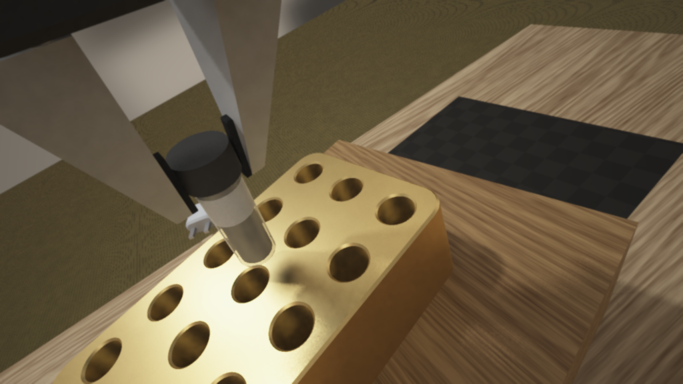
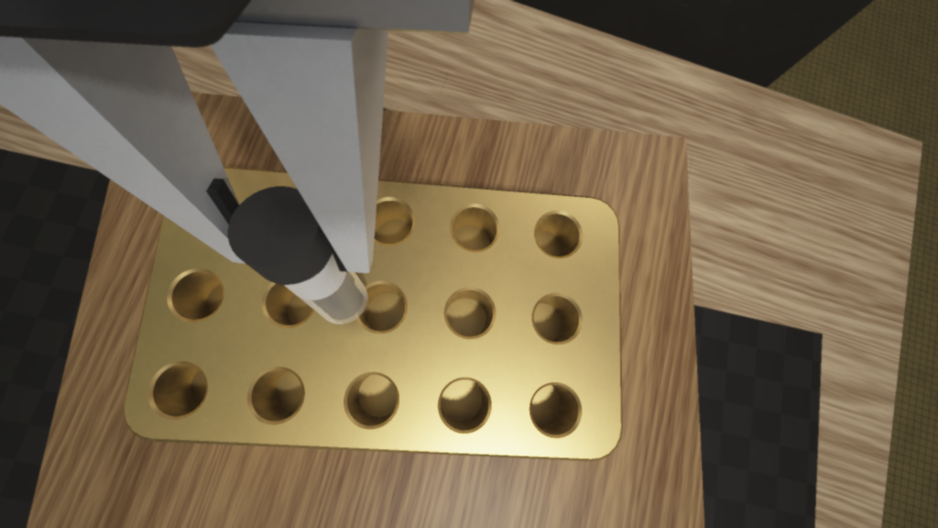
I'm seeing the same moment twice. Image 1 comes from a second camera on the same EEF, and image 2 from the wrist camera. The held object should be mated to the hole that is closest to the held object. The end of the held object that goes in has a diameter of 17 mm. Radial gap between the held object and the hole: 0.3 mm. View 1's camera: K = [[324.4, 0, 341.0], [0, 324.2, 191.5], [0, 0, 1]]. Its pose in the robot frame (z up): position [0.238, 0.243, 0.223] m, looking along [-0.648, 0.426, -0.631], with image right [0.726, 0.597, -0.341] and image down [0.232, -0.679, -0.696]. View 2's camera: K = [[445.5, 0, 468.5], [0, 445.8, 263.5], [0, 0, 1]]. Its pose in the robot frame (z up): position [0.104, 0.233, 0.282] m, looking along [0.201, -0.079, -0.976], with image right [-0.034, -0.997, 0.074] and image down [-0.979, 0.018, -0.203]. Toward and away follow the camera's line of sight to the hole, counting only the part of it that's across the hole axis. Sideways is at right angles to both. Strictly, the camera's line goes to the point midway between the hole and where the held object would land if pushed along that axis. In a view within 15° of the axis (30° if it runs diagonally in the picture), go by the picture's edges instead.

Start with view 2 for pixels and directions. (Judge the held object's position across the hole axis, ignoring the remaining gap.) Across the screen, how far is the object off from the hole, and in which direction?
11 mm to the left

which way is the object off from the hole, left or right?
left

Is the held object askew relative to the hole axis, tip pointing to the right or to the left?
Right

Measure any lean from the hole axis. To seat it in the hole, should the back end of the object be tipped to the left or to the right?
right

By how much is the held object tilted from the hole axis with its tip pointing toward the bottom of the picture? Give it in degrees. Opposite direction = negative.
10

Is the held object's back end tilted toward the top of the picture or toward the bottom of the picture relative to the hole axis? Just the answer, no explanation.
Up
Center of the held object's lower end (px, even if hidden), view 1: (257, 251)
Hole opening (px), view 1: (250, 283)
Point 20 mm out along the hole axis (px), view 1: (225, 258)
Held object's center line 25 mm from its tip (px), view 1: (236, 215)
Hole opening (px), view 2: (380, 307)
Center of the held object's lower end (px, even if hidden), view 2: (343, 300)
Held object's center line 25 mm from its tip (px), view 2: (320, 275)
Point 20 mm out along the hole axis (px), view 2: (373, 300)
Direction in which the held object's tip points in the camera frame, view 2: [0.01, 0.37, 0.93]
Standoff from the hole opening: 11 mm
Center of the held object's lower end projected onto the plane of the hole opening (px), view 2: (349, 304)
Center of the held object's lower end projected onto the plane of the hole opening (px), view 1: (269, 264)

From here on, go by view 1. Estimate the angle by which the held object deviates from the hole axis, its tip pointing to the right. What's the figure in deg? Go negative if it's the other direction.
-6

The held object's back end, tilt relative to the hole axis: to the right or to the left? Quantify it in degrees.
6° right

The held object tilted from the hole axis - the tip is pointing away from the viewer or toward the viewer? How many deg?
10° away

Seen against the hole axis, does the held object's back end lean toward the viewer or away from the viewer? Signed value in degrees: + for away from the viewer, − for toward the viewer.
-10
